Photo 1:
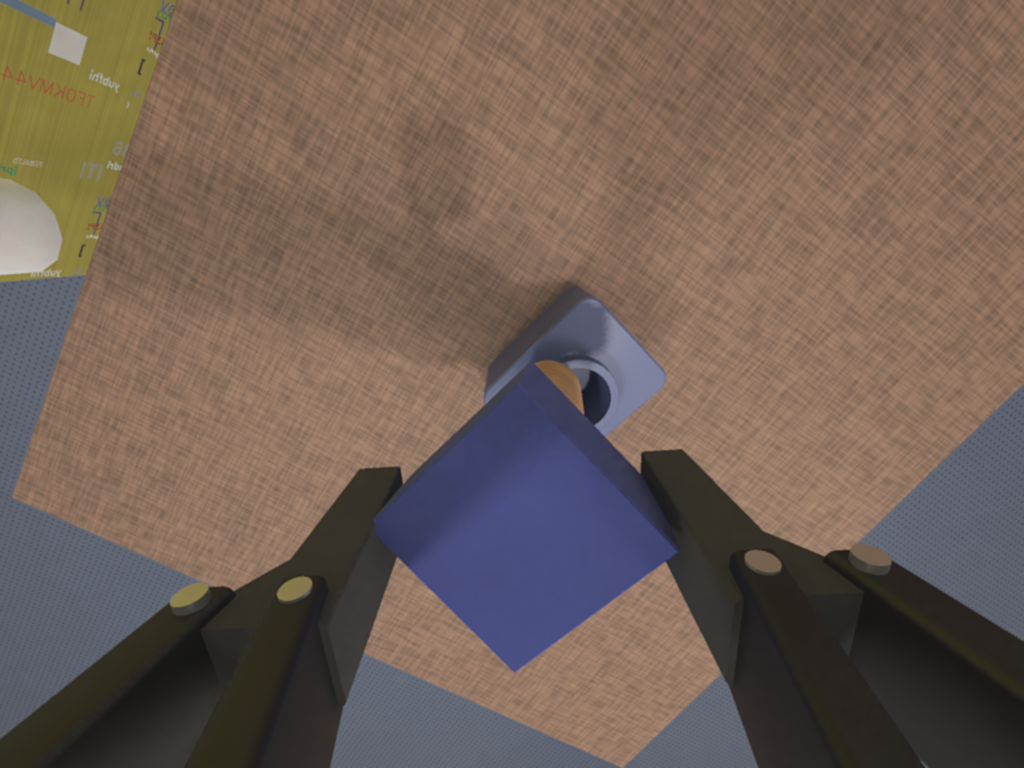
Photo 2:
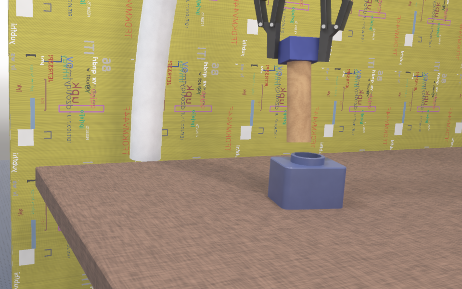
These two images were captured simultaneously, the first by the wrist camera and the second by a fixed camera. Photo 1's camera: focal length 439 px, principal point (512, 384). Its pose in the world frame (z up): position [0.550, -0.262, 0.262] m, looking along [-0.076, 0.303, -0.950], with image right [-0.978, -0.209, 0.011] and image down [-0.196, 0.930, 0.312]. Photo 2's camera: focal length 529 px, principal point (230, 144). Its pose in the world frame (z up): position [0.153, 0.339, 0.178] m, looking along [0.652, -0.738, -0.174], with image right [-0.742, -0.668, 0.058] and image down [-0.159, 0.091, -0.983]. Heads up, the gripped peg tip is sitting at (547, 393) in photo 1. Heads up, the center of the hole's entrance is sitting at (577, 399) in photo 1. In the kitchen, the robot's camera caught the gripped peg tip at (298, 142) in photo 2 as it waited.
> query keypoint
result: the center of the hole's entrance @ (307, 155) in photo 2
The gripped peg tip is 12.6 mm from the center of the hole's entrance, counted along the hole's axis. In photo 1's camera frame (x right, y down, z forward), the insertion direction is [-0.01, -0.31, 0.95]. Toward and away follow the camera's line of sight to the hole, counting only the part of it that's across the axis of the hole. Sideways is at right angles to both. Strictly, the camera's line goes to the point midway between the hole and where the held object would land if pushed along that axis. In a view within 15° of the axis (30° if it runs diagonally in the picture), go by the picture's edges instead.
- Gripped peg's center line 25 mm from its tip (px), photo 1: (545, 405)
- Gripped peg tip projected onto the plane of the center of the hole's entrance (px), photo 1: (545, 384)
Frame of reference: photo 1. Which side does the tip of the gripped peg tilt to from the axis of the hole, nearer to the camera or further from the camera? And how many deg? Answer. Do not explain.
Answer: 10° further
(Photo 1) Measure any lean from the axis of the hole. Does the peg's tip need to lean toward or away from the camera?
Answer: It needs to lean toward the camera.
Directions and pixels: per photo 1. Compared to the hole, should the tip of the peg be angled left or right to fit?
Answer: Left.
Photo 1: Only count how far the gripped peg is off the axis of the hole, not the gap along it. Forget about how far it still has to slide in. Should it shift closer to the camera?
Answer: No
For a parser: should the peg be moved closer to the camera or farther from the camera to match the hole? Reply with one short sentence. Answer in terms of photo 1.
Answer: It should be moved farther from the camera.
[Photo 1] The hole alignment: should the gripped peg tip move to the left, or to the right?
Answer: Right
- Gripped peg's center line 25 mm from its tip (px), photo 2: (298, 122)
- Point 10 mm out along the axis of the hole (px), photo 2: (308, 147)
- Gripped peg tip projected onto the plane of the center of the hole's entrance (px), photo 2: (298, 152)
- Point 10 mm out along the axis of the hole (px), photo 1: (581, 407)
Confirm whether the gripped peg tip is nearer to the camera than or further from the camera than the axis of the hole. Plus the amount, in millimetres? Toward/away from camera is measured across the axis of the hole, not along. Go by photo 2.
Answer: 13.4 mm further
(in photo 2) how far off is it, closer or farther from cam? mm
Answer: farther, 13.4 mm
